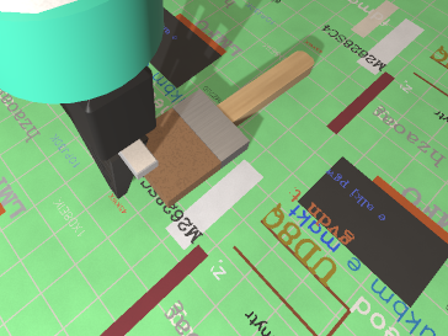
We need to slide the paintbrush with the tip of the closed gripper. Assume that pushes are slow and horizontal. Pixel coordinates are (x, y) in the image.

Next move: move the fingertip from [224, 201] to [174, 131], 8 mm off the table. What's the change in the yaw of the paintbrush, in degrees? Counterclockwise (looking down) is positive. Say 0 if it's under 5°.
-25

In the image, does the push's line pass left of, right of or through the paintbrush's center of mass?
Left of it

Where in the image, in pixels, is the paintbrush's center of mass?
[215, 124]

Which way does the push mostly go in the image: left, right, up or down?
up
